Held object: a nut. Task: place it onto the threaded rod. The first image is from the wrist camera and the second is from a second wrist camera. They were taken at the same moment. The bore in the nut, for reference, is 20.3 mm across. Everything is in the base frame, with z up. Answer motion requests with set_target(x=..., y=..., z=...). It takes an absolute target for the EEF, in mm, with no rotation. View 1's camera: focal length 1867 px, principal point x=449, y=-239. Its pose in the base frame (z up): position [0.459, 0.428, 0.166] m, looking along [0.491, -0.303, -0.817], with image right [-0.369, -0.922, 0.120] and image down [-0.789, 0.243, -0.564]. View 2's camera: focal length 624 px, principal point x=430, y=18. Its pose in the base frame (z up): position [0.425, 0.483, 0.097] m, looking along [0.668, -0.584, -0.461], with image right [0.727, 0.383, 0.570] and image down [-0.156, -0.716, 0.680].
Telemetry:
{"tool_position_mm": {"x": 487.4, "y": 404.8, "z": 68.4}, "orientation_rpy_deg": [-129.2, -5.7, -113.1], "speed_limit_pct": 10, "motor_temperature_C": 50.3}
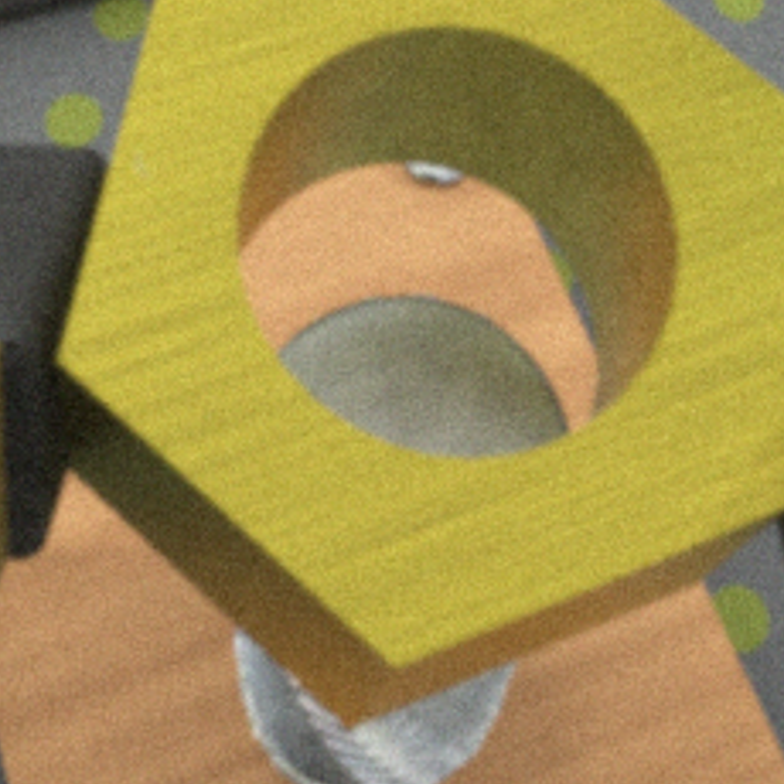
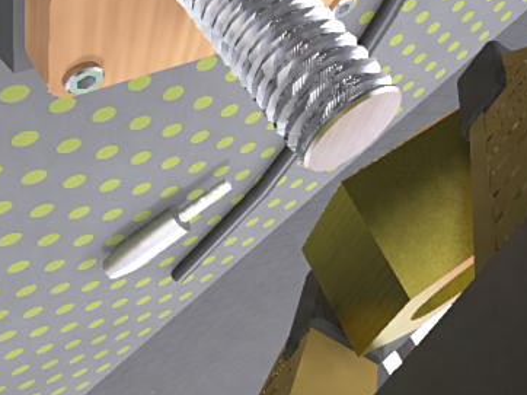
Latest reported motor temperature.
50.3 C

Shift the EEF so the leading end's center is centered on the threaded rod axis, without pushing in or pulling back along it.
set_target(x=485.6, y=404.9, z=68.6)
